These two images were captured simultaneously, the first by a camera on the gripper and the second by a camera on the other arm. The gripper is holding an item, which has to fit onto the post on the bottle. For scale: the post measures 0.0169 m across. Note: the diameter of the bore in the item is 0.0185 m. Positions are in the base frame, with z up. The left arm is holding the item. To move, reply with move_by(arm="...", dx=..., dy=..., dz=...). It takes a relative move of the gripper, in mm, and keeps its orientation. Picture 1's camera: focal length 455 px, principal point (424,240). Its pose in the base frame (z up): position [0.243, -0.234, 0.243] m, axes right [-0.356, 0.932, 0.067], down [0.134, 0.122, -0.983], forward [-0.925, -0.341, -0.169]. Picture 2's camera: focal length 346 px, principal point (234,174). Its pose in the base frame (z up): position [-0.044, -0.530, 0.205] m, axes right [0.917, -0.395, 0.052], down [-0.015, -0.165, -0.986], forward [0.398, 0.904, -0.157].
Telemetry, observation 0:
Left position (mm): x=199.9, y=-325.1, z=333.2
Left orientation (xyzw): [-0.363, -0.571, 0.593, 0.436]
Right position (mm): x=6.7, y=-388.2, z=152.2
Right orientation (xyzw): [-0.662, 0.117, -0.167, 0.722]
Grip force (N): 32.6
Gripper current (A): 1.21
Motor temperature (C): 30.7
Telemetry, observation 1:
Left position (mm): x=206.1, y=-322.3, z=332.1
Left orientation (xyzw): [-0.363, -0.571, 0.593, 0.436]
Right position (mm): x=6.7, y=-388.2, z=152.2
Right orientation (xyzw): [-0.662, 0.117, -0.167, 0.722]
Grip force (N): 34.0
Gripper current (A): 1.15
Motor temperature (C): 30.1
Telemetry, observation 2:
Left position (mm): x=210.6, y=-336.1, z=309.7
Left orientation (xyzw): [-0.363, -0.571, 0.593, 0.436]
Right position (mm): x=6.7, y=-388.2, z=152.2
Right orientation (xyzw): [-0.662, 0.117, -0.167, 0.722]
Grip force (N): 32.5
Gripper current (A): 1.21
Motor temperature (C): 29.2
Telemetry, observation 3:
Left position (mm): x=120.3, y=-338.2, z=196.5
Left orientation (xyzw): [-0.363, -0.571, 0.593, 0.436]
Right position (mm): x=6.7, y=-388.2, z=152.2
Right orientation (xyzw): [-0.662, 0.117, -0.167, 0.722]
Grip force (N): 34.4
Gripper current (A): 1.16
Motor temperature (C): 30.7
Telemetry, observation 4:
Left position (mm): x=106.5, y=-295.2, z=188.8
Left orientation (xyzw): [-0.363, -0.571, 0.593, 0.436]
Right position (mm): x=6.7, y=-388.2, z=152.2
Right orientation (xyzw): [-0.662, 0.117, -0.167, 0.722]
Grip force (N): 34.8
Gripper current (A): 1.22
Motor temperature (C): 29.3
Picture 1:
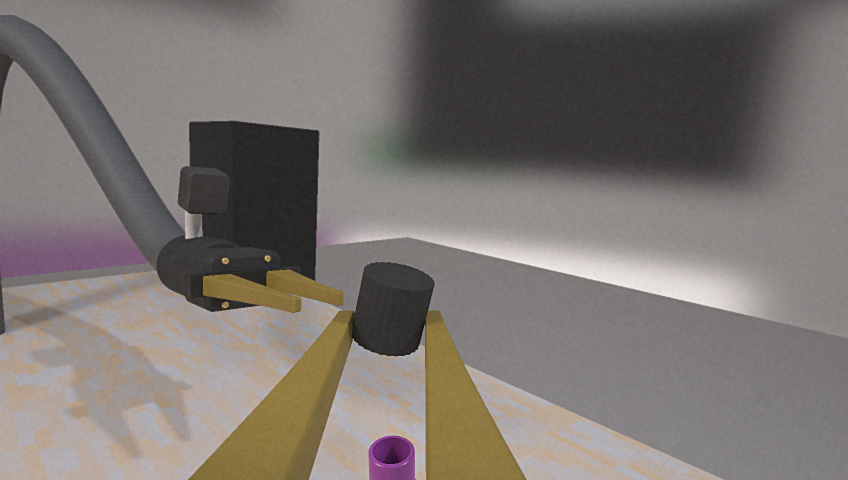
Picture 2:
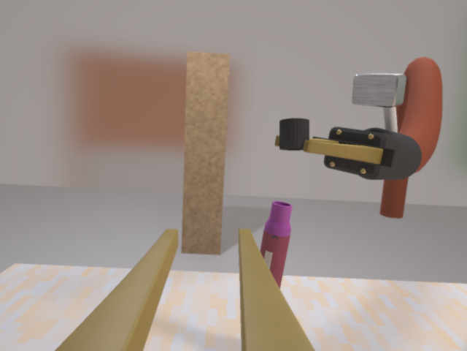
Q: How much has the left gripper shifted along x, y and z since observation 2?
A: x=-104.1, y=40.9, z=-120.9
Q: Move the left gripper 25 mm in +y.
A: move_by(arm="left", dx=0.0, dy=25.0, dz=0.0)
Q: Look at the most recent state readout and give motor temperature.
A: 29.3 C
